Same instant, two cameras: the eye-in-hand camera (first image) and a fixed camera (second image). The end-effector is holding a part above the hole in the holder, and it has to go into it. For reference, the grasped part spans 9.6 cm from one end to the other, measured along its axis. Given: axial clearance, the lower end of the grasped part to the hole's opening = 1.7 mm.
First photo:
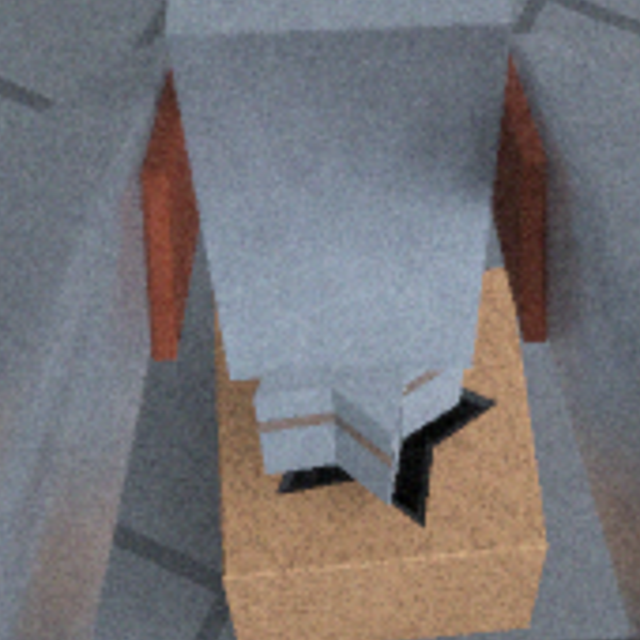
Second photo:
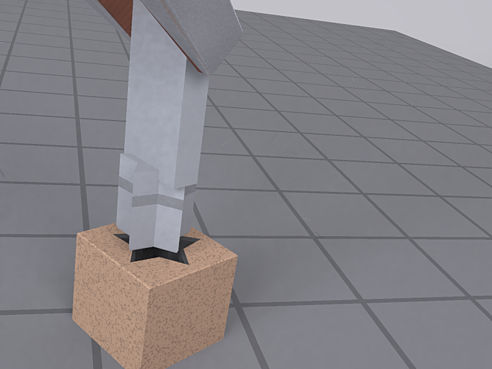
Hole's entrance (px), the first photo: (373, 413)
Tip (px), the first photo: (352, 411)
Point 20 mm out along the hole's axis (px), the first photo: (373, 348)
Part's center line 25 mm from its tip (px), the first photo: (350, 332)
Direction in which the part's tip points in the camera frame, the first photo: [-0.04, 0.55, 0.84]
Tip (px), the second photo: (153, 236)
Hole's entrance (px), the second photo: (158, 243)
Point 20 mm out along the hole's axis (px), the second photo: (164, 188)
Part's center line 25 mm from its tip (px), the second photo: (159, 167)
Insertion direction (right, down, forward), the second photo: [-0.16, 0.91, 0.39]
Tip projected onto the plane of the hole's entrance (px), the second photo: (153, 240)
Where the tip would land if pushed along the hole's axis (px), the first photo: (352, 416)
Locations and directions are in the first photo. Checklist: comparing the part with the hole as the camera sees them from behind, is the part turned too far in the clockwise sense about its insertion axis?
Yes
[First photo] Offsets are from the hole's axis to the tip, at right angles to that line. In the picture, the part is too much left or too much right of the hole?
Too much left
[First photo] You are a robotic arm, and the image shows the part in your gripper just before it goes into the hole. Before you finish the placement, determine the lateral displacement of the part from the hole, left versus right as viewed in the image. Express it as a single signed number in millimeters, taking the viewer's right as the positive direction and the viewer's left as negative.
-3 mm
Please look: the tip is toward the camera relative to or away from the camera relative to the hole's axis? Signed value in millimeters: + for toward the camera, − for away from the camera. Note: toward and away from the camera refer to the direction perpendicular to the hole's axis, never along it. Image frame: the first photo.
0
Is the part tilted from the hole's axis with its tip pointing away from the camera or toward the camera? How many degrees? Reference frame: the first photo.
1° away
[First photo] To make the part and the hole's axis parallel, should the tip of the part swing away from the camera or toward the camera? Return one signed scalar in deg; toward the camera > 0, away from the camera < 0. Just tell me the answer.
1
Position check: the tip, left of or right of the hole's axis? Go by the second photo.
Left
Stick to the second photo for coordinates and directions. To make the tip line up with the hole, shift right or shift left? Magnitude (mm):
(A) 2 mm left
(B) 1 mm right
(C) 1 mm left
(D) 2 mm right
D
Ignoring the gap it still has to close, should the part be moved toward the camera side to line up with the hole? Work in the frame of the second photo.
Yes
